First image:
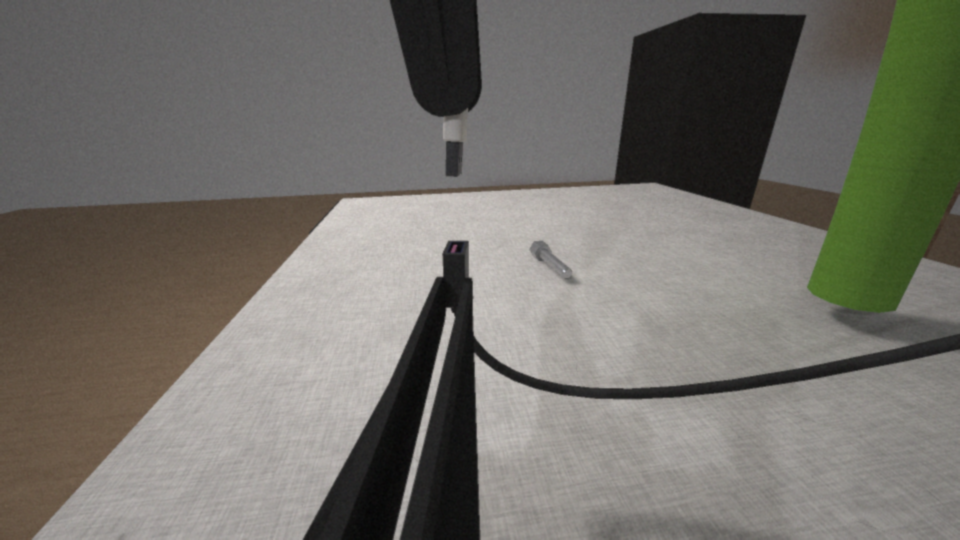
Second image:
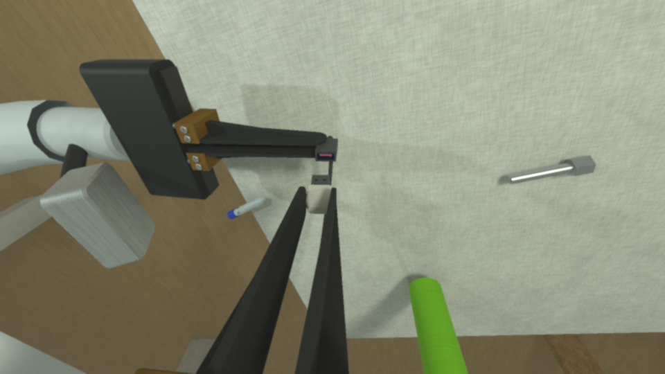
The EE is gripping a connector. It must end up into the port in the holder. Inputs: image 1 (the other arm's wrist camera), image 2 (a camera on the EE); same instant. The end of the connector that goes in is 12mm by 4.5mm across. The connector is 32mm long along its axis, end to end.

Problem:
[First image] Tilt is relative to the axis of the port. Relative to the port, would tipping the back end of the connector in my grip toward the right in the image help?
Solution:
No
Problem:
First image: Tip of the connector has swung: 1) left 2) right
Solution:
1
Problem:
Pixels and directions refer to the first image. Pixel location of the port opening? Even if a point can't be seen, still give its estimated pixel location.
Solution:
(456, 247)
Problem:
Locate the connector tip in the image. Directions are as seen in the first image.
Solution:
(453, 175)
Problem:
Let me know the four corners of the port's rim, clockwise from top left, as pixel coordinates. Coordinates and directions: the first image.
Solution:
(451, 241), (464, 242), (460, 252), (447, 252)
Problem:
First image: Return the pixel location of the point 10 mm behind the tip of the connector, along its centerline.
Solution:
(454, 147)
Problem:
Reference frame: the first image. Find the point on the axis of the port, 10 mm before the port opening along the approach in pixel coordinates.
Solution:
(455, 223)
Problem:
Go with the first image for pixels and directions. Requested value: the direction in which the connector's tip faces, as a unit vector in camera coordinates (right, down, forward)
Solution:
[-0.06, 0.94, 0.34]
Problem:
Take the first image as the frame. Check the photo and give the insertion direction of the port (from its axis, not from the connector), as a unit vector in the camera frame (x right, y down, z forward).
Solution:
[0.01, 0.92, 0.40]
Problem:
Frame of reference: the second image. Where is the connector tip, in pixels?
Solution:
(321, 177)
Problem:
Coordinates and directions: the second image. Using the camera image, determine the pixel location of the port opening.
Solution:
(325, 156)
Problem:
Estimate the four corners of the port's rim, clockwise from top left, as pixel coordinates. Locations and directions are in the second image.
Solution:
(317, 153), (333, 153), (333, 159), (317, 159)
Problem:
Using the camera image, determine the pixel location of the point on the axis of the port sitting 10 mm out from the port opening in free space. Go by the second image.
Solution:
(324, 163)
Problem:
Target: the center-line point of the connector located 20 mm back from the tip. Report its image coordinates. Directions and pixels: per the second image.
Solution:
(319, 197)
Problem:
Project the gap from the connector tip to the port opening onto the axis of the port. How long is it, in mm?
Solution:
28.8 mm
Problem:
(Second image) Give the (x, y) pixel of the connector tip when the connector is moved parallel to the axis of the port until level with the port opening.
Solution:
(325, 156)
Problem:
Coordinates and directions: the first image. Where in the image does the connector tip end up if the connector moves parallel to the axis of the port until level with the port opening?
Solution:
(455, 247)
